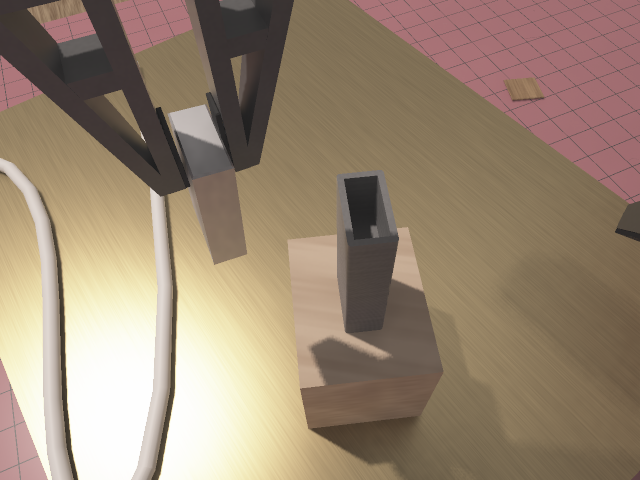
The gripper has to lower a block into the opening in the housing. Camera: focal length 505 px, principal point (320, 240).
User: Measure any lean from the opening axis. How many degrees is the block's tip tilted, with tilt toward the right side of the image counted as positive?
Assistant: -4°

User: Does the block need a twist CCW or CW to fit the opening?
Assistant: It needs a 17° twist CW.

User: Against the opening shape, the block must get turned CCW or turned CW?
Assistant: CW

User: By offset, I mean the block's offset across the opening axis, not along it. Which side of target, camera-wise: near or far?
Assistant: Near.

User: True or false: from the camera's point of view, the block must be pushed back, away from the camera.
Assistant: True

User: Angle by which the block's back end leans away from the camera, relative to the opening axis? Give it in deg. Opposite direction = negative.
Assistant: 0

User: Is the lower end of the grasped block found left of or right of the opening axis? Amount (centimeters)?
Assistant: Left, 3.41 cm

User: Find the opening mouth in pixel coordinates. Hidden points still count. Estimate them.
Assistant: (366, 206)

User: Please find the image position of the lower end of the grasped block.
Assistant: (219, 230)

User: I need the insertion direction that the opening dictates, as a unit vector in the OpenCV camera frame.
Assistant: [0.03, 0.55, 0.84]

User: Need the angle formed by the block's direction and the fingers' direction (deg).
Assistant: 4°

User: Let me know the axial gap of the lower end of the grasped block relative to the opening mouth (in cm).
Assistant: 0.32 cm
